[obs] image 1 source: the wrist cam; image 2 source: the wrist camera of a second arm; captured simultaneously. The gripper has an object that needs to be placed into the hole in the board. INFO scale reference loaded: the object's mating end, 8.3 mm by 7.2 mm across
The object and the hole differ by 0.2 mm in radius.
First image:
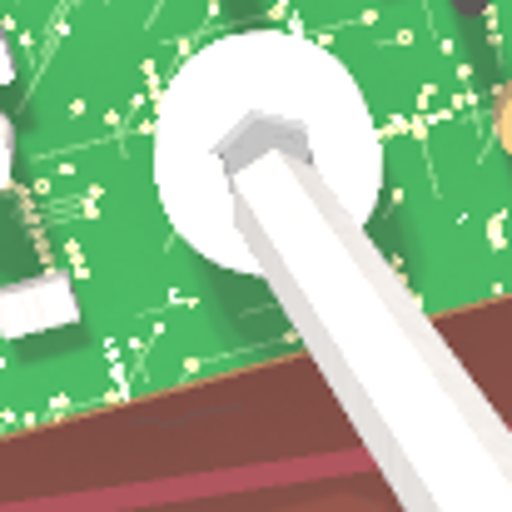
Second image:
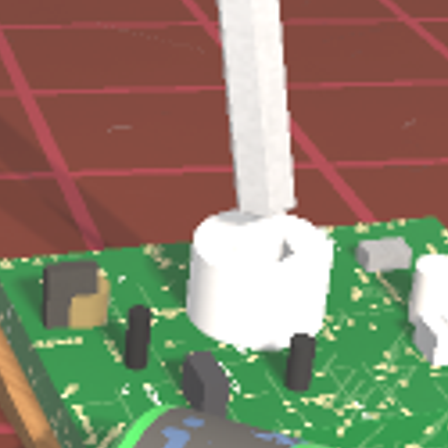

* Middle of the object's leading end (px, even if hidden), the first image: x=274, y=194
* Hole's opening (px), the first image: x=270, y=170
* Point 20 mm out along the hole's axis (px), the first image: x=282, y=238
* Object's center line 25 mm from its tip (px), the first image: x=354, y=314
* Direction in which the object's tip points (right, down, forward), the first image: [-0.32, -0.42, 0.85]
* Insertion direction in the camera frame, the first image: [-0.15, -0.35, 0.92]
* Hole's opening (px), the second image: x=263, y=241
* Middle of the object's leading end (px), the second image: x=266, y=206
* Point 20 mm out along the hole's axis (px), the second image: x=280, y=104
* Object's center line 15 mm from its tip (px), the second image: x=256, y=99
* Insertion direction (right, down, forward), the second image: [-0.10, 0.83, 0.55]
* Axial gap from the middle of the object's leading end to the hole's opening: 5 mm
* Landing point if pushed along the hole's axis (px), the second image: x=262, y=238
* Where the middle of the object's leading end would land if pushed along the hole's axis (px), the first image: x=271, y=179
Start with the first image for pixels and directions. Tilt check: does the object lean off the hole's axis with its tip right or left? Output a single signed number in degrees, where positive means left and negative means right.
9
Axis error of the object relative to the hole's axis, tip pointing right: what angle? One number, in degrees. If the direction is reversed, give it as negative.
-9
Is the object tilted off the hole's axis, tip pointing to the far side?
No
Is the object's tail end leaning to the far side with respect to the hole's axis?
Yes
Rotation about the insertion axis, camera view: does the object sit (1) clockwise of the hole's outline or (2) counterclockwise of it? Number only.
1
